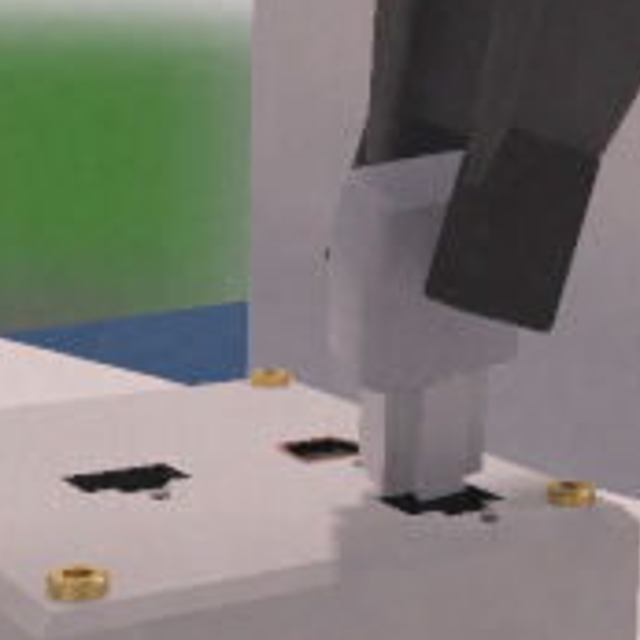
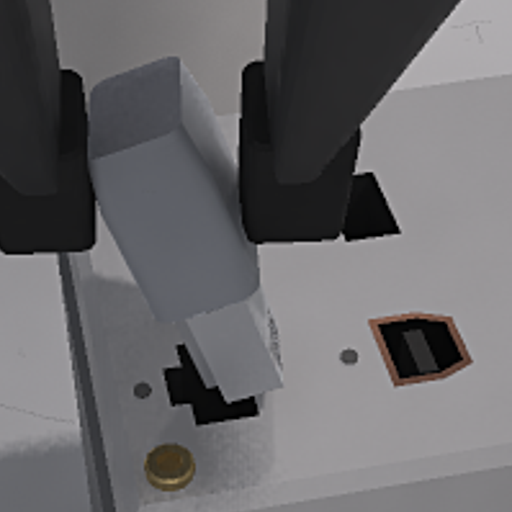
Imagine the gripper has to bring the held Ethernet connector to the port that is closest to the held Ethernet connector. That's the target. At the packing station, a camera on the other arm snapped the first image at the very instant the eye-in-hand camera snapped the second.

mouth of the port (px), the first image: (440, 498)
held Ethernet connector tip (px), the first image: (420, 469)
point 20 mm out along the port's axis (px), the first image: (445, 313)
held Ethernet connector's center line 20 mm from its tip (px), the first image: (426, 311)
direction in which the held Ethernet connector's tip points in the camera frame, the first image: [-0.06, 0.89, 0.45]
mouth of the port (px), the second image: (216, 379)
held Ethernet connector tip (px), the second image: (253, 362)
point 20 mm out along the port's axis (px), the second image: (215, 253)
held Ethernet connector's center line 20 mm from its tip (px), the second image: (189, 226)
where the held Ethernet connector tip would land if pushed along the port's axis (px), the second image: (252, 374)
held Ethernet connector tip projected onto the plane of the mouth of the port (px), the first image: (419, 489)

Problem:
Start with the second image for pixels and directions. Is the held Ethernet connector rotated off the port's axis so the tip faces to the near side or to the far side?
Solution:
near side

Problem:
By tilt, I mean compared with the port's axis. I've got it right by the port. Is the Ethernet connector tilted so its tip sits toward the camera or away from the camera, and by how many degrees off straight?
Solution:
Tip toward the camera, 7.4°

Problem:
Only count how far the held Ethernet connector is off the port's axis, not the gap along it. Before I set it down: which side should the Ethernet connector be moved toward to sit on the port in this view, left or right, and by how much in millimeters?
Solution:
Left, 4 millimeters

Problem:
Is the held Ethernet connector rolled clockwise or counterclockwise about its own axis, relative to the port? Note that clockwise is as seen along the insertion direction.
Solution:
clockwise

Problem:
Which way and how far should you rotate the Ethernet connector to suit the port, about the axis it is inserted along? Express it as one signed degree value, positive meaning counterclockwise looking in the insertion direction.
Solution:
+8.8°

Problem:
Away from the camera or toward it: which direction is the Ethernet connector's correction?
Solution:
Toward the camera.
